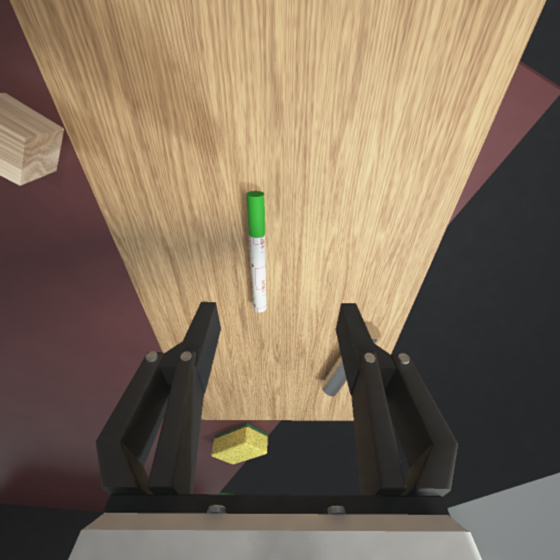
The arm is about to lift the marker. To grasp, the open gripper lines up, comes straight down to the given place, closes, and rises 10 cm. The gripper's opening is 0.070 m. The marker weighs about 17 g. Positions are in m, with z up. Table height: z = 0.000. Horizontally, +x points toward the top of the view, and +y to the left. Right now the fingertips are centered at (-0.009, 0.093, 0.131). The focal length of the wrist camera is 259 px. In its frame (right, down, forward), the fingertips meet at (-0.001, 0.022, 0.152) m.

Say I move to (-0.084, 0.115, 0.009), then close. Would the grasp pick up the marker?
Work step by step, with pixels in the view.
Open fingertips: (228, 285) and (290, 285)
Their height above the table: 0.009 m
Way in: clear.
The fingers overlap it by 0.007 m from their tips.
Width at the pads: 0.015 m
Once gripped, the pads press on it about 5° from head-on.
Weight: about 17 g
Center of mass: (258, 259), 0.035 m horizontally from the middle of where it's gripped
The pads can hold that.
Answer: Yes.

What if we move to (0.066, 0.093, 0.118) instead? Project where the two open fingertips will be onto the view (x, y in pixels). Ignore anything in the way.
(199, 176) and (356, 178)
